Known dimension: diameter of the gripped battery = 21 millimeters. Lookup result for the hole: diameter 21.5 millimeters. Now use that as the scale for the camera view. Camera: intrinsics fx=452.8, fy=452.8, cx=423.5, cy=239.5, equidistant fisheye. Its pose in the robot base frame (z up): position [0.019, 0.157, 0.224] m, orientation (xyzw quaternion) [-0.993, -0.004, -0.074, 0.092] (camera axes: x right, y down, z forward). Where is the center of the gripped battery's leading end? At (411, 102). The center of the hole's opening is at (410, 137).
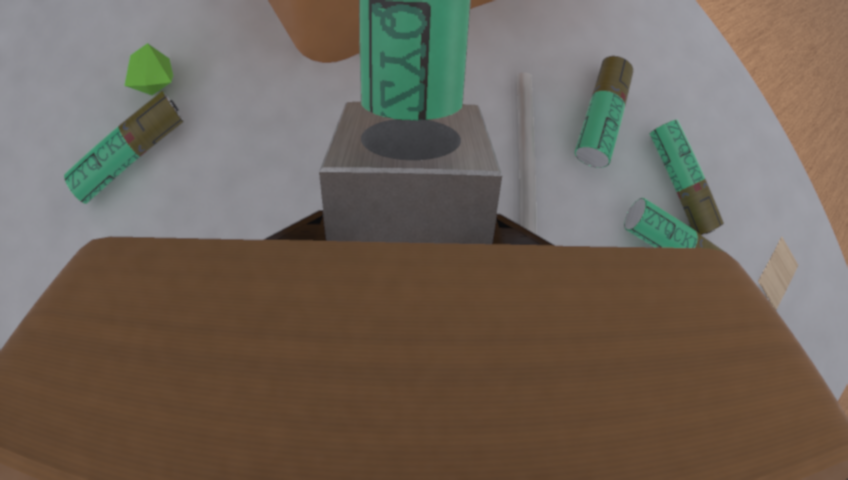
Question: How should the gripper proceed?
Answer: It's lined up and straight, so slide it straight in.

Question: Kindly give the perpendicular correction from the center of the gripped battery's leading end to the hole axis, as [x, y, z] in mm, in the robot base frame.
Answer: [0.0, 0.0, 0.0]

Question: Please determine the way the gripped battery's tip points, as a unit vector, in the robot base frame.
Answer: [0.07, -0.66, -0.74]

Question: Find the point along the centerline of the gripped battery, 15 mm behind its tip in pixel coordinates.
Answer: (413, 31)

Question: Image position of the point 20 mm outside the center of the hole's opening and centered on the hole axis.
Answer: (413, 46)

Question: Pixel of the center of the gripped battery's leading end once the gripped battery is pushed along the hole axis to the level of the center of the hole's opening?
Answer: (410, 137)

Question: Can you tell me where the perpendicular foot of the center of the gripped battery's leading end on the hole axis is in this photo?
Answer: (411, 102)
